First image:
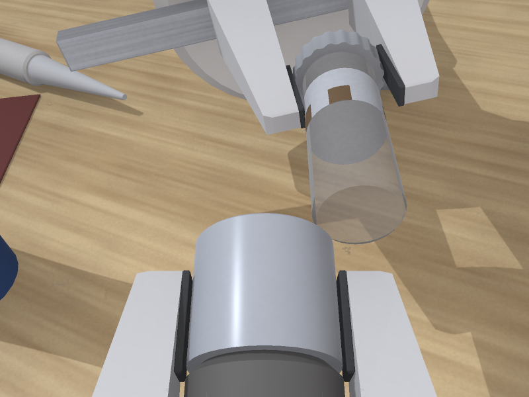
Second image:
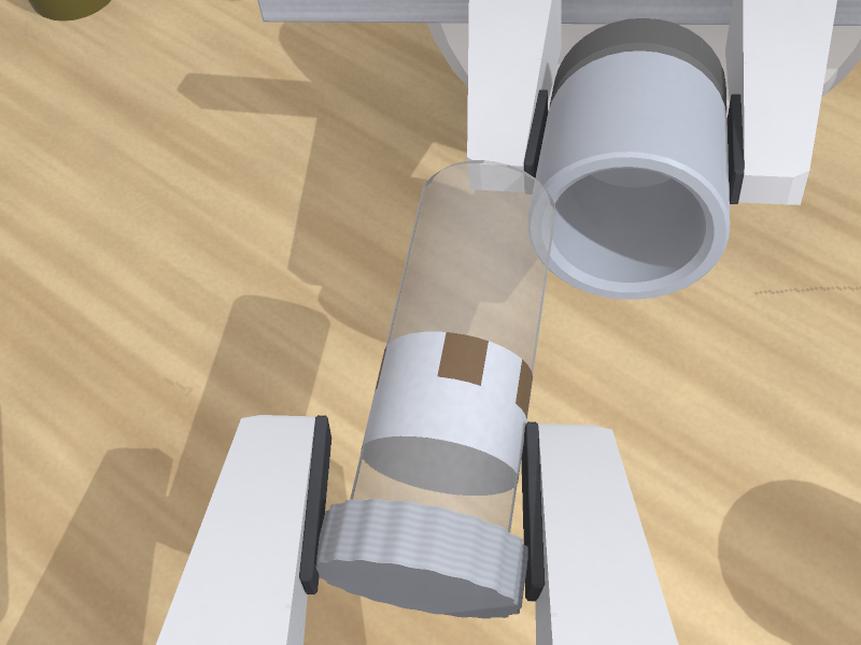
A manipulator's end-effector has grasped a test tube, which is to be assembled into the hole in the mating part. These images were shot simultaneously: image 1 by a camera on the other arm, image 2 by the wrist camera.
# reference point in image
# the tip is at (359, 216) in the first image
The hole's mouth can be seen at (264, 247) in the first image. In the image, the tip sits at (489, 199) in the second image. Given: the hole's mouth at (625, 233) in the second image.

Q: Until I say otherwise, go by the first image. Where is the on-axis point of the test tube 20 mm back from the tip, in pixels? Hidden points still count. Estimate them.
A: (347, 136)
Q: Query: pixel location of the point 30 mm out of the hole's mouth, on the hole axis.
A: (264, 109)
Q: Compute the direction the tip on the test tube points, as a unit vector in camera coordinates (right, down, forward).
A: [-0.01, 0.70, -0.71]
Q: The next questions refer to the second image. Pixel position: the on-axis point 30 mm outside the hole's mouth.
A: (606, 456)
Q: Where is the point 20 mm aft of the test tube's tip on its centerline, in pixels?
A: (459, 360)
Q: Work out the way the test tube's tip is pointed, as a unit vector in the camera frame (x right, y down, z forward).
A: [0.18, -0.87, 0.47]
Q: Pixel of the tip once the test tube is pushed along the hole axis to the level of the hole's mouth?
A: (492, 186)
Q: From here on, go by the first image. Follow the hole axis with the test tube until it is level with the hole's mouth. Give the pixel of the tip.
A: (361, 229)
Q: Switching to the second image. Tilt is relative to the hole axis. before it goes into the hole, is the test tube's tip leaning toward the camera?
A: yes
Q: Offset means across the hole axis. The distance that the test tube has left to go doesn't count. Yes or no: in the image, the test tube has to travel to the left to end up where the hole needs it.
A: No
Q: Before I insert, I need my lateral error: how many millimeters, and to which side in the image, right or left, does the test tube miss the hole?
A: 15.5 mm, left
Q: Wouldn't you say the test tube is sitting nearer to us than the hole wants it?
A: Yes
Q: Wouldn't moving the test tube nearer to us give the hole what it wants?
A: No
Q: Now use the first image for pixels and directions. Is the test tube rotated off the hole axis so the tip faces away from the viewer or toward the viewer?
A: toward
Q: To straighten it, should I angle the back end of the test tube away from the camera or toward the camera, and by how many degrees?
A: Toward the camera, 13 degrees
